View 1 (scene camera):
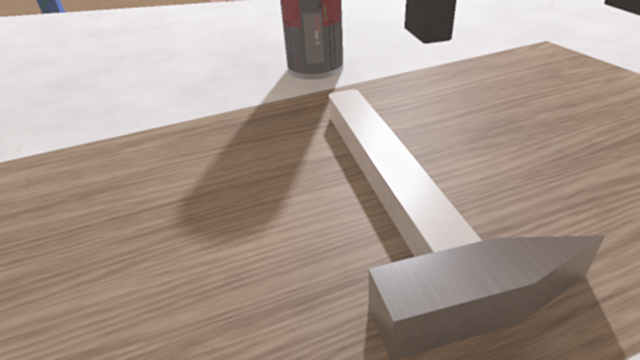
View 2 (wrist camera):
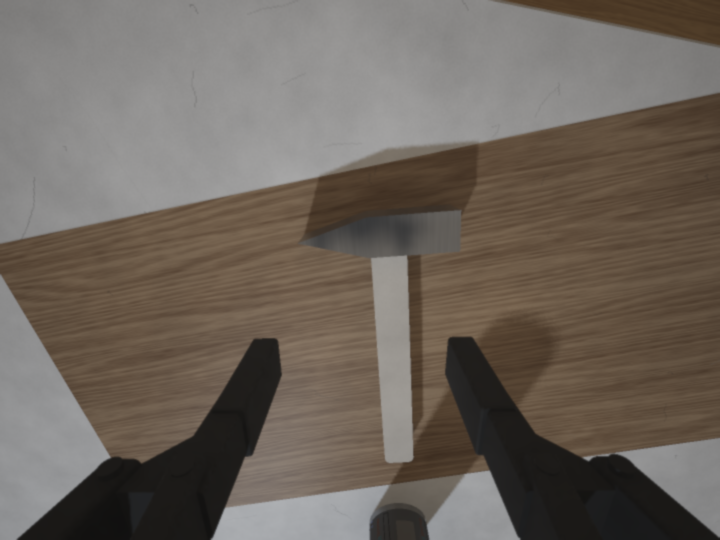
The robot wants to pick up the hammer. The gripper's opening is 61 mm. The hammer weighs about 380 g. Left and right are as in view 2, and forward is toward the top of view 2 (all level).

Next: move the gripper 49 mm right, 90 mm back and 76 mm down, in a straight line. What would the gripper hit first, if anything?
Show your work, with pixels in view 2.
Path of the gripper's tip: (363, 356) to (433, 405)
Height above the table: 105 mm to 29 mm
Nothing is in the way.
Answer: Nothing

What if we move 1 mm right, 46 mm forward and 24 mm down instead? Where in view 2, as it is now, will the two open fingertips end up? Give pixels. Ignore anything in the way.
(286, 221) and (442, 219)

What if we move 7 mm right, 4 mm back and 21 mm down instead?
(309, 336) and (449, 335)

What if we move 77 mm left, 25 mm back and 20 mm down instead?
(125, 379) and (259, 378)

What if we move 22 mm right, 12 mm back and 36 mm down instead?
(345, 334) and (470, 333)

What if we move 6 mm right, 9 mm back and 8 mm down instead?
(300, 364) and (452, 363)

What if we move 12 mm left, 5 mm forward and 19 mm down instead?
(261, 320) and (406, 319)

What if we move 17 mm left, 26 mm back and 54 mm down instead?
(276, 340) and (386, 339)

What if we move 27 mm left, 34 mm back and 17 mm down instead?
(235, 399) and (370, 398)
